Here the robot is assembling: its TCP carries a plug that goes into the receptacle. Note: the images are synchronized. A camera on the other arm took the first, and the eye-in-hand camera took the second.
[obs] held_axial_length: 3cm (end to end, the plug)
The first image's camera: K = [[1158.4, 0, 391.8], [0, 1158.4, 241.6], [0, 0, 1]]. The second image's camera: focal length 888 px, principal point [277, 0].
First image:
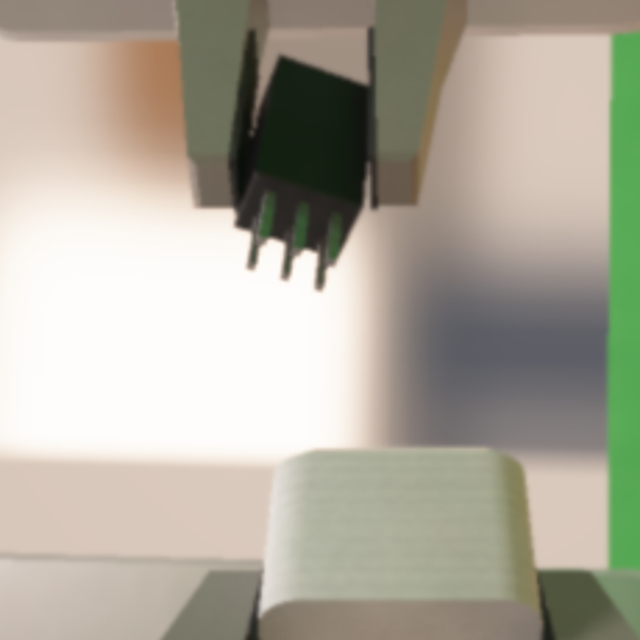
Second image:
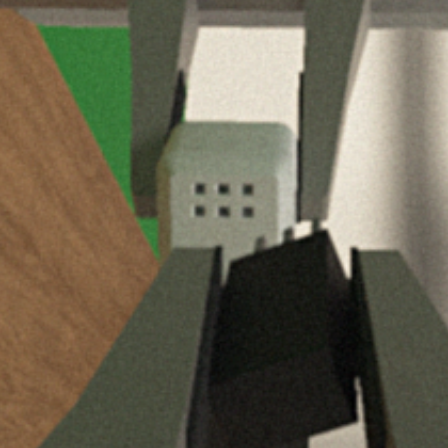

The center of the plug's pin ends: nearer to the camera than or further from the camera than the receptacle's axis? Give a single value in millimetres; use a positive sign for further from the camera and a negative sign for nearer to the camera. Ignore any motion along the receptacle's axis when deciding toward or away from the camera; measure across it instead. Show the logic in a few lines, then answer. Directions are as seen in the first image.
The first image: tip at [290, 265], receptacle at [401, 480]
The second image: tip at [294, 244], receptacle at [223, 201]
Let g be the gap along the axis, d the offset away from the first image's camera, and s the offset to the right in the first image
s ≈ -10.9 mm
In the first image it looks 20.4 mm out along the axis: 0.77 g - 0.64 d - 0.05 s = 20.4
In the second image it looks 3.1 mm out along the axis: 0.43 g + 0.87 d + 0.25 s = 3.1
Solving: g = 22.2 mm, d = -4.3 mm
Final answer: -4.3

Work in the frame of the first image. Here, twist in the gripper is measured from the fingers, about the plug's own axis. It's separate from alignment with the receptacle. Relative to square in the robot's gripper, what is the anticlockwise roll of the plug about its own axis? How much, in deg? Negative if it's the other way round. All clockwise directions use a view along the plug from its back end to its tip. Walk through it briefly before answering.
Across its tip, its midline runs from [251, 253] to [330, 277]
Square in the fingers, that would run from [249, 264] to [332, 266]
So it's rolled about 22° anticlockwise
Final answer: 22

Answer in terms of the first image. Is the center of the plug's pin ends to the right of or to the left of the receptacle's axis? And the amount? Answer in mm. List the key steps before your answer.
Tip at [290, 265], receptacle at [401, 480]
Gap along the axis ≈ 22.3 mm
Pushed straight in, it lands at [271, 440]
Its miss has a component of 131.8 px to the left
Scale that way ≈ 12.04 px/mm
Offset = 131.8 / 12.04 = 10.9 mm
Final answer: 10.9 mm left

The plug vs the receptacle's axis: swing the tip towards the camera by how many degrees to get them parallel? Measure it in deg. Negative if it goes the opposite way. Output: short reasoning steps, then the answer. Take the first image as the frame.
Tip at [290, 265]
20 mm back along its center line: [308, 145]
If it were straight, that would be at [303, 148]
The difference has a component of 3.3 px nearer to the camera
At about 7.53 px/mm, that's 3.3 / 7.53 = 0.4 mm
Its back end leans asin(0.4 / 20) = 1° that way, so its tip points further from the camera
Final answer: 1

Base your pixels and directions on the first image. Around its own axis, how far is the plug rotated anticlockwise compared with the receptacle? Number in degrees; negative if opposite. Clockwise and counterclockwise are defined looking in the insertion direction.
22

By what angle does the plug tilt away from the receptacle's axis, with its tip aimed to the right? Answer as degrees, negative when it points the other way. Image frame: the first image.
-1

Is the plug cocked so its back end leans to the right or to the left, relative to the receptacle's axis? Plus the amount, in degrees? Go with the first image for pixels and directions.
1° right
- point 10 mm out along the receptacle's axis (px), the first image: [401, 393]
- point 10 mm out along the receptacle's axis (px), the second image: [216, 233]
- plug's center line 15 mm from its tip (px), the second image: [288, 311]
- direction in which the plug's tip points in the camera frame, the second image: [0.06, -0.19, 0.98]
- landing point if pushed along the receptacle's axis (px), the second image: [297, 170]
